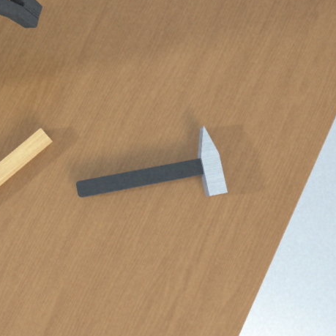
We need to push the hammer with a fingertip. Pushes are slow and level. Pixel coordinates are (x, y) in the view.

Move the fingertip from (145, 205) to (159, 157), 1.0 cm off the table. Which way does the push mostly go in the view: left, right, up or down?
up

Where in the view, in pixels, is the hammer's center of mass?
(202, 168)

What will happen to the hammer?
It slides, and turns clockwise by about 35° (seen from above).
